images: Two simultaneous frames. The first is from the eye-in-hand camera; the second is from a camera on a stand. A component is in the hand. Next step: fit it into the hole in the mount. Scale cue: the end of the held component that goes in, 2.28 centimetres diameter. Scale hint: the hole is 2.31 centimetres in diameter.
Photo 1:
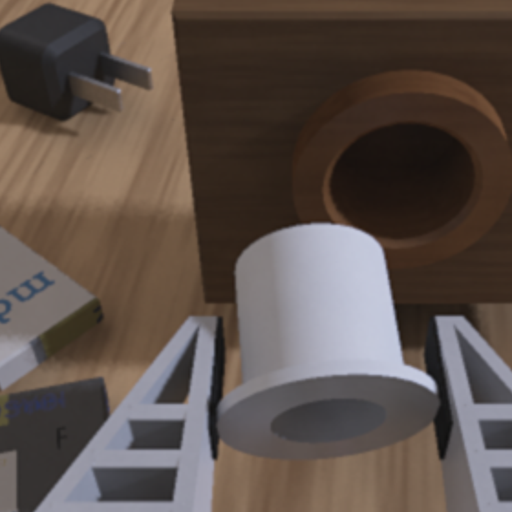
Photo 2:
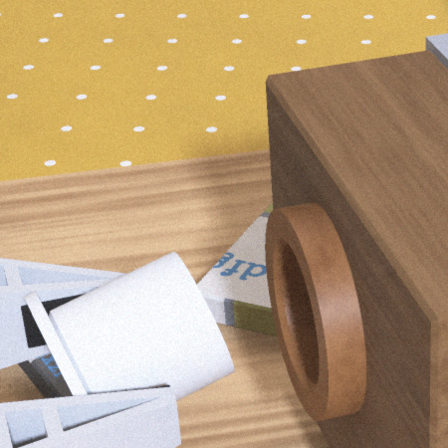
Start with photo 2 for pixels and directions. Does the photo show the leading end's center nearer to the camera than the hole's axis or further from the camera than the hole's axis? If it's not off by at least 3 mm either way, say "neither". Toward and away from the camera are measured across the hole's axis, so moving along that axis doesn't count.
Further
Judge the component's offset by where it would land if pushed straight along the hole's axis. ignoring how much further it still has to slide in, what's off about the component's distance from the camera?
it's too far
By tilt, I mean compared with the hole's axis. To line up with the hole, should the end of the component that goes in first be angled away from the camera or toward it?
away
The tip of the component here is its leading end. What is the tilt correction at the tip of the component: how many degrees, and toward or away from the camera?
4° away from the camera
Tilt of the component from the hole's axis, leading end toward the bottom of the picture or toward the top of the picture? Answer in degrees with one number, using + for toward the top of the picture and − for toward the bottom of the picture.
15
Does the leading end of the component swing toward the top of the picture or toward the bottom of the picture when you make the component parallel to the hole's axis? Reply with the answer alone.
Down
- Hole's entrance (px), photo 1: (402, 189)
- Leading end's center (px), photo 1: (309, 267)
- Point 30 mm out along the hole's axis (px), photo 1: (424, 329)
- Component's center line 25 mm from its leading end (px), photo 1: (328, 420)
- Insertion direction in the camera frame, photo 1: [0.00, -0.71, 0.70]
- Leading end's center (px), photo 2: (203, 312)
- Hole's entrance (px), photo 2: (295, 315)
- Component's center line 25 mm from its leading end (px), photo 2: (67, 379)
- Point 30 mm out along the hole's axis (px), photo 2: (109, 354)
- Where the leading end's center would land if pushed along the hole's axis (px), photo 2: (271, 298)
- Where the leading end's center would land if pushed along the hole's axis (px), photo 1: (308, 217)
